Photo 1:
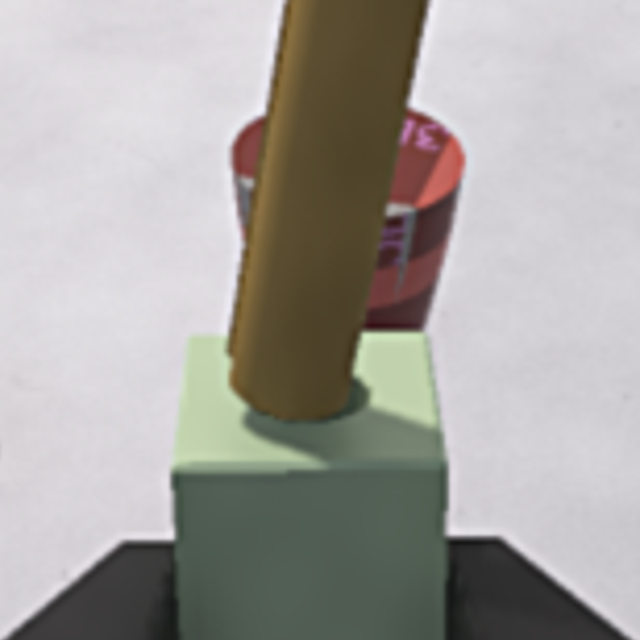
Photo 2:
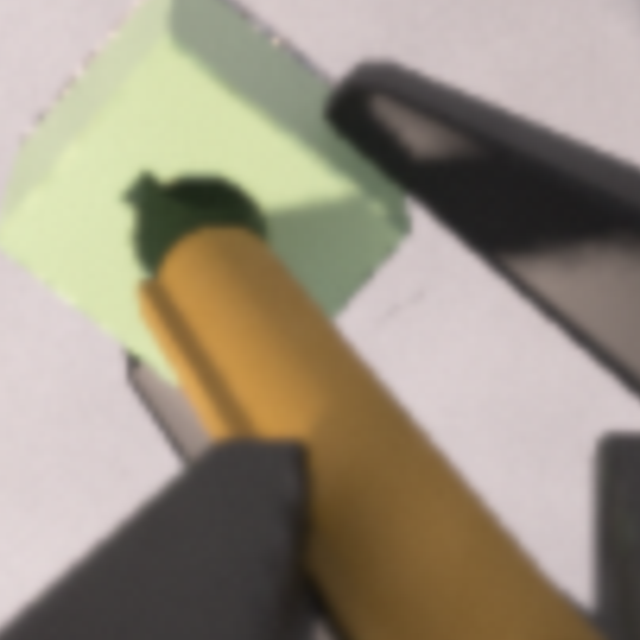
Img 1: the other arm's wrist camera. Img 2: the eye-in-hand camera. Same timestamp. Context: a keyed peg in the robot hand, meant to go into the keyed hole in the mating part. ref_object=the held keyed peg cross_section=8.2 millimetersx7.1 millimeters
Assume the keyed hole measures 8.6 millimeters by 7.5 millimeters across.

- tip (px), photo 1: (287, 390)
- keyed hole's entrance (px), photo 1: (308, 392)
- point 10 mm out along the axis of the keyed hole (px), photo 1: (306, 237)
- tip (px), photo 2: (220, 288)
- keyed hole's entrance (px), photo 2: (201, 238)
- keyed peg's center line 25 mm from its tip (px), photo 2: (307, 408)
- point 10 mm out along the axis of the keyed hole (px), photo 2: (197, 294)
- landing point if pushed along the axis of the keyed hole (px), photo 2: (220, 280)
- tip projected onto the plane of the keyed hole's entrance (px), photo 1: (288, 411)

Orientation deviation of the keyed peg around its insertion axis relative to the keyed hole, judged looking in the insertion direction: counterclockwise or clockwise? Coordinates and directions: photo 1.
counterclockwise

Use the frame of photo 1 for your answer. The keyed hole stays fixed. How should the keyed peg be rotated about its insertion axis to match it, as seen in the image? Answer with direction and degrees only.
clockwise 42 degrees

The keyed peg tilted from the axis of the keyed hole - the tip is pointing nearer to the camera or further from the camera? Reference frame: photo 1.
further

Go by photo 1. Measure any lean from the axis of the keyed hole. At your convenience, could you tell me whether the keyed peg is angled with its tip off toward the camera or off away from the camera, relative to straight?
Away

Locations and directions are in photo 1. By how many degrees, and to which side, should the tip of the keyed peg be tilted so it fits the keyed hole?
10° to the right

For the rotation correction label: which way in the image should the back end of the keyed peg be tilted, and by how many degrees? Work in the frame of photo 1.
Left, 10°

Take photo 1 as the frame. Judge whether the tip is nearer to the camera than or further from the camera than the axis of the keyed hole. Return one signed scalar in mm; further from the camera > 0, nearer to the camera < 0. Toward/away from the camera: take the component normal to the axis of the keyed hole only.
-2.4

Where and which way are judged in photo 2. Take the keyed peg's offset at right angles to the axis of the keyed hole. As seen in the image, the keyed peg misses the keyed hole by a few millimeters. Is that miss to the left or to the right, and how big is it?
To the right, 1.2 mm

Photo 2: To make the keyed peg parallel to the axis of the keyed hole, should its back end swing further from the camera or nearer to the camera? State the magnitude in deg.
5 degrees further

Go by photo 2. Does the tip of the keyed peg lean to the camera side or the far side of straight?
It leans to the far side, by 5°.
